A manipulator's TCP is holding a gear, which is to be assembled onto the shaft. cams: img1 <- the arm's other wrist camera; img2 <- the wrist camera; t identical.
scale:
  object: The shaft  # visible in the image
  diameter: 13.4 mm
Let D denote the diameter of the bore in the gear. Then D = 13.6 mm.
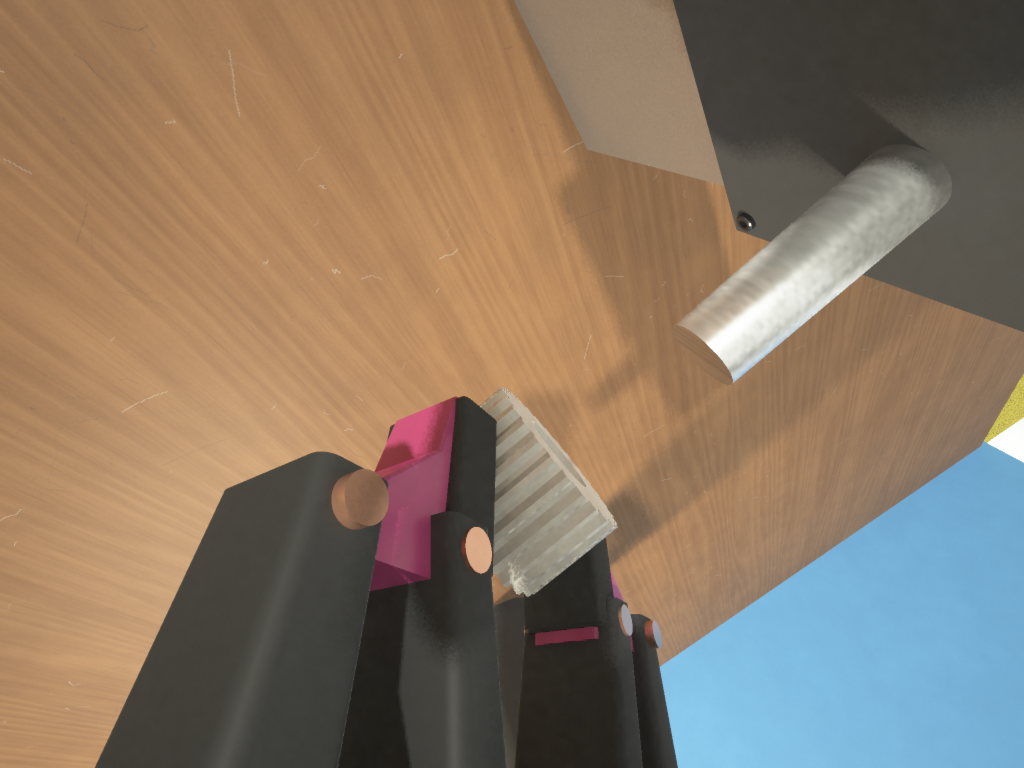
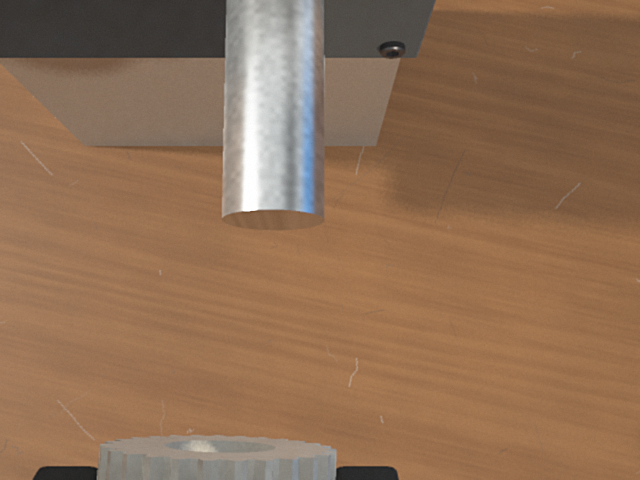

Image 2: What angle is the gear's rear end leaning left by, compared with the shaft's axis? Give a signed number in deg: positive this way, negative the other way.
+2
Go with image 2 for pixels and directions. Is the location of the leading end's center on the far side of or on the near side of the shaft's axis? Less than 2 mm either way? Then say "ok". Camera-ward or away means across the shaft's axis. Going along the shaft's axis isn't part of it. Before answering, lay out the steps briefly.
Image 2: leading end at (220, 446), shaft at (273, 220)
Image 1: leading end at (558, 453), shaft at (701, 354)
Let g be the gap along the axis, d the offset away from image 2's camera, and s the offset to the right in image 2
s ≈ -6.2 mm
In image 2 it looks 27.8 mm out along the axis: 0.98 g + 0.2 d + 0.01 s = 27.8
In image 1 it looks -2.8 mm across the axis (down is positive): -0.86 d + 0.51 s = -2.8
Solving: g = 28.5 mm, d = -0.4 mm
Answer: ok
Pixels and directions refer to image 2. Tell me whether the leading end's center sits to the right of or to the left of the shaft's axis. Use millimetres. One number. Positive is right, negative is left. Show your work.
Leading end at (220, 446), shaft at (273, 220)
Gap along the axis ≈ 28.5 mm
Pushed straight on, it lands at (225, 219)
Its miss has a component of 48.0 px left
Scale that way ≈ 7.71 px/mm
Offset = 48.0 / 7.71 = 6.2 mm
Answer: -6.2
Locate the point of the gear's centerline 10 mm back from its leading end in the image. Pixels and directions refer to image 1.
(511, 491)
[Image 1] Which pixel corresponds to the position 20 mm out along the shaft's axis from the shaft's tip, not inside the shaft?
(610, 432)
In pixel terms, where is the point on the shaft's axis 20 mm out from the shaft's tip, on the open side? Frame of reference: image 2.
(271, 375)
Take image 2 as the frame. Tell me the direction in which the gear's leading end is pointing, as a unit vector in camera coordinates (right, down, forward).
[0.03, -0.98, 0.17]
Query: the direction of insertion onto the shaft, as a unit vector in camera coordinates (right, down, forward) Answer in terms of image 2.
[0.00, -0.99, 0.17]
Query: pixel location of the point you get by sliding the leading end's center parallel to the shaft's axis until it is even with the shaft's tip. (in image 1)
(695, 335)
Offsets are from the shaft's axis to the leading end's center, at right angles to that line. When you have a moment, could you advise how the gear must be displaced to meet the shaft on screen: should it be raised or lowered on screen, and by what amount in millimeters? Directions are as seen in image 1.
Lowered, 2.9 mm
